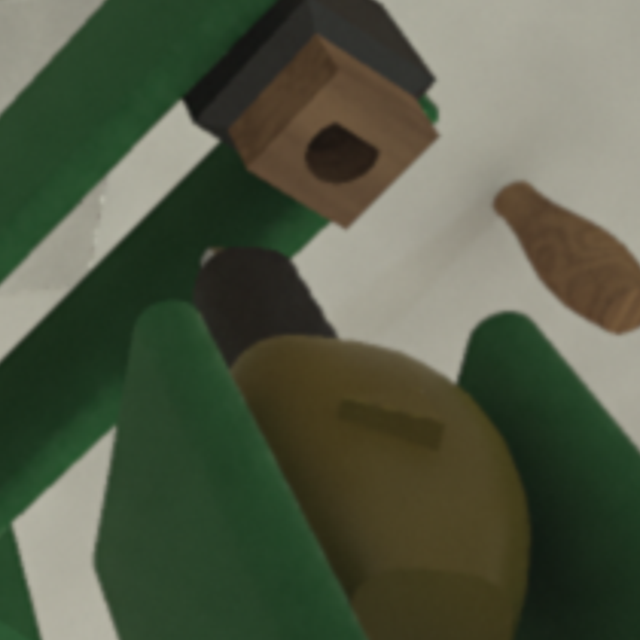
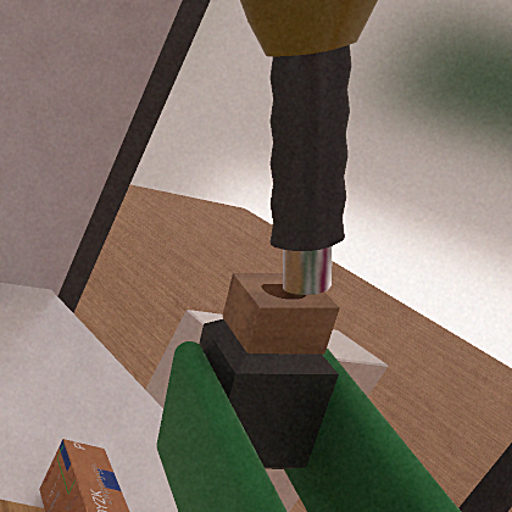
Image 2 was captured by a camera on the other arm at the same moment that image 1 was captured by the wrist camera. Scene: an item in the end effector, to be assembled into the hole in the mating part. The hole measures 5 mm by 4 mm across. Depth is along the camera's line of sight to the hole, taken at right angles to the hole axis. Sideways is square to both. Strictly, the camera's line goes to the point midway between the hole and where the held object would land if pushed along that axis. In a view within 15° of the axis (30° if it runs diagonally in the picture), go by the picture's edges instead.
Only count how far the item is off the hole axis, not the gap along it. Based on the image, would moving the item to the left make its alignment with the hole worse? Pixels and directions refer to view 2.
No
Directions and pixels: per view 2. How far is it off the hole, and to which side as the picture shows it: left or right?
2.0 mm to the right
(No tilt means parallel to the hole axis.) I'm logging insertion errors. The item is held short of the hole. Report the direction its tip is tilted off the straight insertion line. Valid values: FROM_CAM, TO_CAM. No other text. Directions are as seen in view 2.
TO_CAM
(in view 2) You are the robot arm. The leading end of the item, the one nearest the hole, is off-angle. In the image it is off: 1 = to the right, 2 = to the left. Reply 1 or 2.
1
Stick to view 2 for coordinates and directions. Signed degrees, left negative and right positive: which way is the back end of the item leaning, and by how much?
-13.0°
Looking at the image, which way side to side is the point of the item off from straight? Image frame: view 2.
Right
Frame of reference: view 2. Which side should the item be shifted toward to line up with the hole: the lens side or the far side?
the far side
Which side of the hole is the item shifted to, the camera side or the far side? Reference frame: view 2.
The camera side, 9.5 mm.
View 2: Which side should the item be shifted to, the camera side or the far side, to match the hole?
The far side, 9.5 mm.
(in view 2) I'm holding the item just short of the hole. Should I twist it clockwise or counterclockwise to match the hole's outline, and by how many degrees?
Clockwise, 30.7 degrees.
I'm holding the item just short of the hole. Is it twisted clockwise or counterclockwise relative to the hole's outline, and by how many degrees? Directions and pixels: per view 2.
Counterclockwise, 30.7 degrees.
